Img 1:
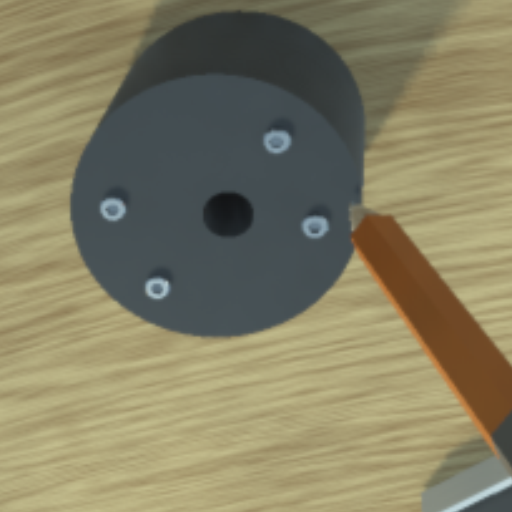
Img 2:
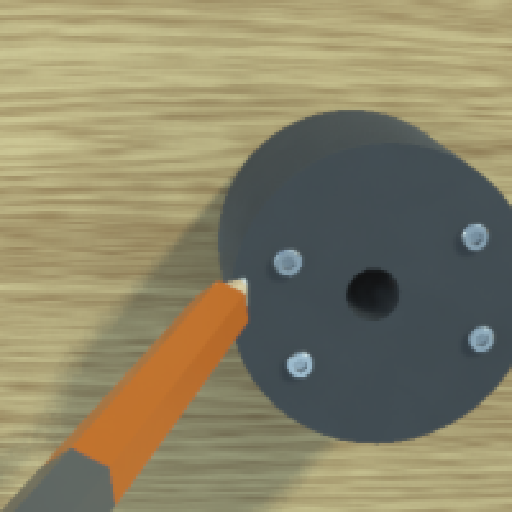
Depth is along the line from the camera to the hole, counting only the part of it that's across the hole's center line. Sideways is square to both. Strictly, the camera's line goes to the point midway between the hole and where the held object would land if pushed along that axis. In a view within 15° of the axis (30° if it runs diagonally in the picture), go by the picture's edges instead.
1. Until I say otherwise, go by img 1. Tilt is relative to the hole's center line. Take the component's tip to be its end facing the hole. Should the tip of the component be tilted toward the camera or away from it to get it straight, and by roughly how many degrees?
Toward the camera, 6°
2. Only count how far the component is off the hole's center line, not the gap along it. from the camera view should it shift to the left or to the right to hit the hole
to the left
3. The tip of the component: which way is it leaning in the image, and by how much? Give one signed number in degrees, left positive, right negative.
16°
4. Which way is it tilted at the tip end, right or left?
left
